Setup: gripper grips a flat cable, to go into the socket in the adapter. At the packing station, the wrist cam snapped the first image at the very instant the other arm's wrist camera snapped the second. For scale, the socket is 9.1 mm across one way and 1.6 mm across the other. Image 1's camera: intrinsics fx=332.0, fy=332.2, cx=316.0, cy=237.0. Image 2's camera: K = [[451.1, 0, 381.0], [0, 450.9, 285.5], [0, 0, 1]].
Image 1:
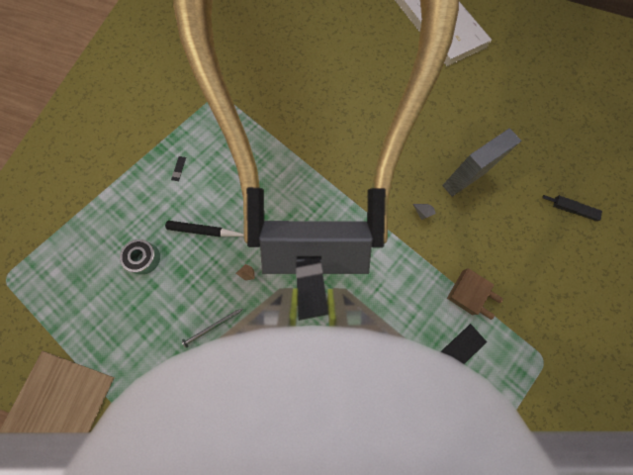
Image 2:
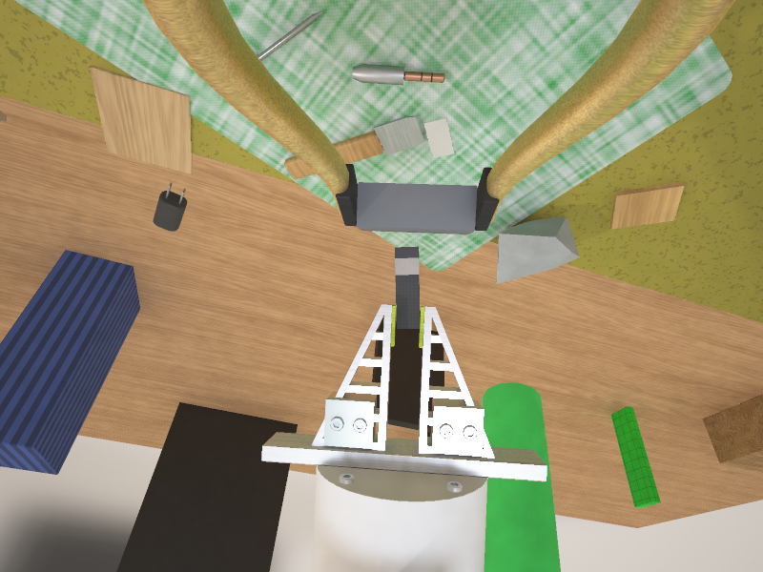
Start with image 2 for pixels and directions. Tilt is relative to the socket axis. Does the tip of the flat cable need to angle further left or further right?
Further right

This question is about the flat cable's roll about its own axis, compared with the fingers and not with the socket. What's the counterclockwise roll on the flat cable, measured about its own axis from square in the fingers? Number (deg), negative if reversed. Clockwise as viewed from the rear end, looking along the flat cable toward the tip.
11

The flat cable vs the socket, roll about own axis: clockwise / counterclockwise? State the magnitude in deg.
11° counterclockwise

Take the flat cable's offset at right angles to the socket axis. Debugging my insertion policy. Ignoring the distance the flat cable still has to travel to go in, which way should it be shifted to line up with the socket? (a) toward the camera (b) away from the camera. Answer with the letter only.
b

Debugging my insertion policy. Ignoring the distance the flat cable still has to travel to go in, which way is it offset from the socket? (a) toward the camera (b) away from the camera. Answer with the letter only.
a
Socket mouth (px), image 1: [309, 258]
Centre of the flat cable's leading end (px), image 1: [308, 261]
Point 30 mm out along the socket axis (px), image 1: [308, 311]
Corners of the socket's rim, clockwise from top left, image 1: [296, 256], [321, 256], [321, 260], [297, 260]
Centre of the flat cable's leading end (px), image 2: [406, 247]
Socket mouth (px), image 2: [408, 231]
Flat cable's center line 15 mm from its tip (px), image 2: [407, 288]
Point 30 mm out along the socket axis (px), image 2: [404, 313]
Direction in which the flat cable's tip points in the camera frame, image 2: [-0.02, -1.00, -0.06]
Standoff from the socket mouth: 5.6 mm
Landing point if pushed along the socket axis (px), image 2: [407, 231]
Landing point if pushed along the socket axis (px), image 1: [308, 253]
